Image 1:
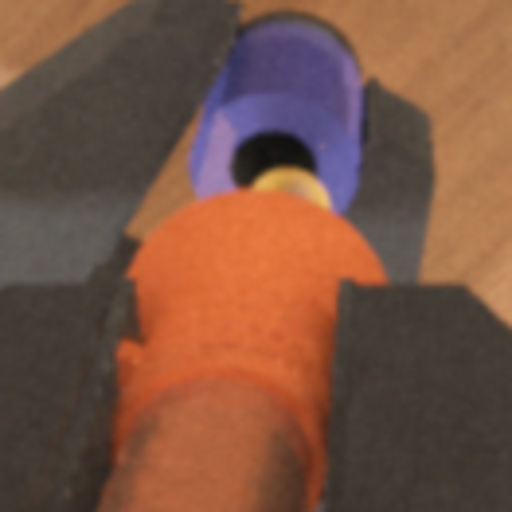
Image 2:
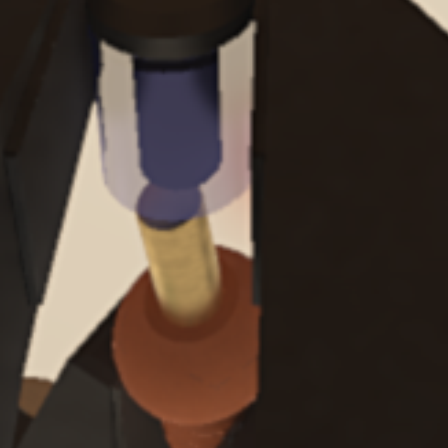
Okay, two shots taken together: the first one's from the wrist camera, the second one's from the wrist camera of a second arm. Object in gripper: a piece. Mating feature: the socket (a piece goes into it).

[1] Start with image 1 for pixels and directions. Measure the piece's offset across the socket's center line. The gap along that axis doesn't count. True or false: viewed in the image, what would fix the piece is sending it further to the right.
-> False

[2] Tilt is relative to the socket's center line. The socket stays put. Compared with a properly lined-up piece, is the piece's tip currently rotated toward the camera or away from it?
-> The tip is rotated 8° away from the camera.

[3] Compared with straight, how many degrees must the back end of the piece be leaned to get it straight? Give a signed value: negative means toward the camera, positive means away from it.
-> +8°

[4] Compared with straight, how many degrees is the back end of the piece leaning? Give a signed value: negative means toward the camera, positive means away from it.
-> -8°

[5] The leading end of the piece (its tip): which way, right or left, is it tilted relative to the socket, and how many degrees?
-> Right, 3°

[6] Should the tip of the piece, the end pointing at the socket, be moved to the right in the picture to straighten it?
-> No

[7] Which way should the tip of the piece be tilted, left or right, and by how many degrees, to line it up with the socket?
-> Left, 3 degrees
